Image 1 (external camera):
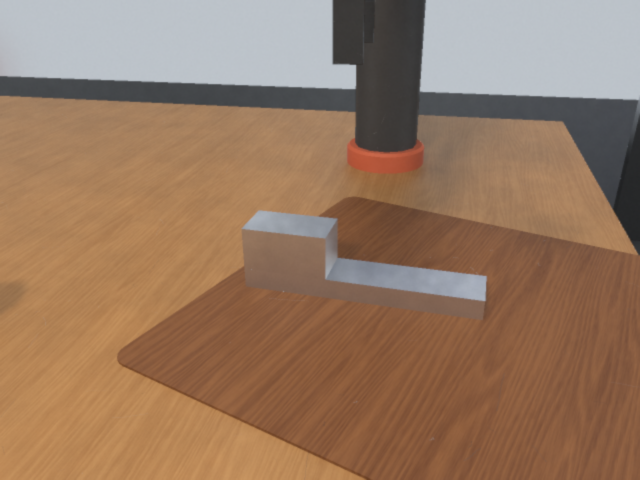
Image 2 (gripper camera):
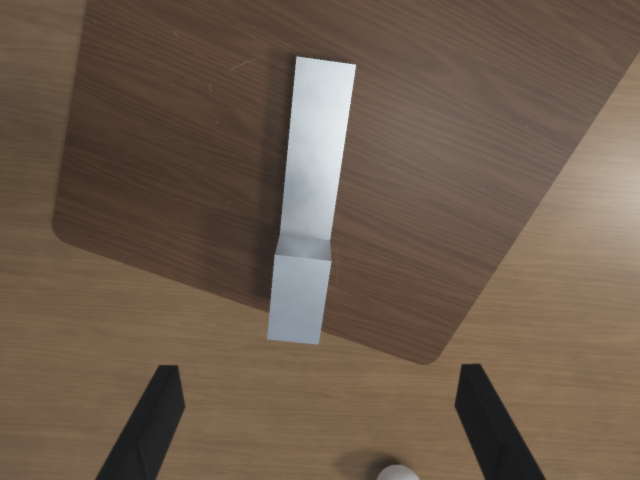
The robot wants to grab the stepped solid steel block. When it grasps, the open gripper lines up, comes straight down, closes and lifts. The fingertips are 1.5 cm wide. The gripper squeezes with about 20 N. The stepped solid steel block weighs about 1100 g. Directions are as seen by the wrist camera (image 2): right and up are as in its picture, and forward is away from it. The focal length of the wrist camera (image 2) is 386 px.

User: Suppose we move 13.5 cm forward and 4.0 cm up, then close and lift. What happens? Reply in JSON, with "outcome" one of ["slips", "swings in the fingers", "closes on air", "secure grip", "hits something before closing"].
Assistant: {"outcome": "secure grip"}

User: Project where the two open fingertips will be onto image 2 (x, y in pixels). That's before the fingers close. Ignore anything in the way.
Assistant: (258, 242) and (382, 241)

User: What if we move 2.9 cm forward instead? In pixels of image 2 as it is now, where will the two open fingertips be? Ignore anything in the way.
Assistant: (210, 355) and (428, 354)

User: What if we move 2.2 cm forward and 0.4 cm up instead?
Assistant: (204, 350) and (434, 349)

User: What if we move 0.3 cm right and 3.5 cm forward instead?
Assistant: (223, 350) and (431, 349)

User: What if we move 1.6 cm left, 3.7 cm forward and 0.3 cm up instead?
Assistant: (176, 342) and (382, 341)

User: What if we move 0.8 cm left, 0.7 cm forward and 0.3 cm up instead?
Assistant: (164, 366) and (422, 365)

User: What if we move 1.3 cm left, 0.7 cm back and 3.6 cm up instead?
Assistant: (122, 261) and (418, 260)
